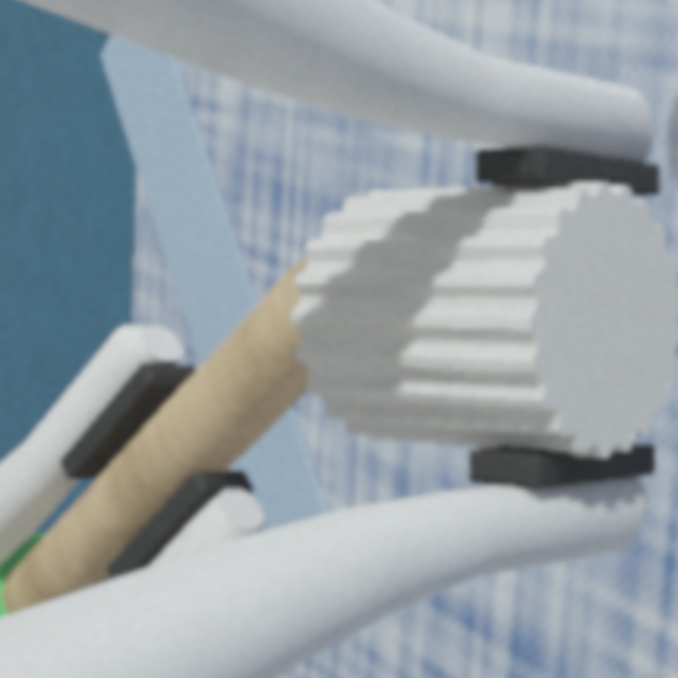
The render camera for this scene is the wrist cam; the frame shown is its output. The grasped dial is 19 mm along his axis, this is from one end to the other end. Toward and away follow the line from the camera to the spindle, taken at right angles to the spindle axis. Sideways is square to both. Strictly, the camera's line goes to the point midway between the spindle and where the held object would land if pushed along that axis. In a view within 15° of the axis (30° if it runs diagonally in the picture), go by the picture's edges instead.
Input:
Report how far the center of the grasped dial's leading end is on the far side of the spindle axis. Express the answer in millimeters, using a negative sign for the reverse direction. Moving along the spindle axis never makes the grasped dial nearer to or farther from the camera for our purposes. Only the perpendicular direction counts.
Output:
-2.5

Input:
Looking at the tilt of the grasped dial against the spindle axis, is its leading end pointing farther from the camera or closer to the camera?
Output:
farther

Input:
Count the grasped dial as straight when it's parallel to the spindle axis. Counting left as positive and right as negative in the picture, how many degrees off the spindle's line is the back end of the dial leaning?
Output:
-32°

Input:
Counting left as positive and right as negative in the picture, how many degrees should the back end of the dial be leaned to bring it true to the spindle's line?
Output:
32°

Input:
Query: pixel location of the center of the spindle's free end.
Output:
(328, 301)

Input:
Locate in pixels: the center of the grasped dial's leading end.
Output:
(379, 315)

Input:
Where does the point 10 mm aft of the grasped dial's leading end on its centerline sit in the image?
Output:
(492, 317)

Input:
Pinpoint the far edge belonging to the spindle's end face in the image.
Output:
(353, 277)

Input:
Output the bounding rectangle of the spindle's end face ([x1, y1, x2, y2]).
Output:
[284, 259, 371, 344]

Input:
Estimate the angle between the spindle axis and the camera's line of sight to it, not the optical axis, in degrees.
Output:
46

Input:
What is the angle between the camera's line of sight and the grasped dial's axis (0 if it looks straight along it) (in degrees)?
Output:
48

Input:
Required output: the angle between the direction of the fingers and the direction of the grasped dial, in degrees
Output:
90

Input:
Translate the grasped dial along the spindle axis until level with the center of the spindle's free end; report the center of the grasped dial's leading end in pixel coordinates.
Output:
(344, 350)

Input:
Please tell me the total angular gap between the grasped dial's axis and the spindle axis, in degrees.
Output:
33
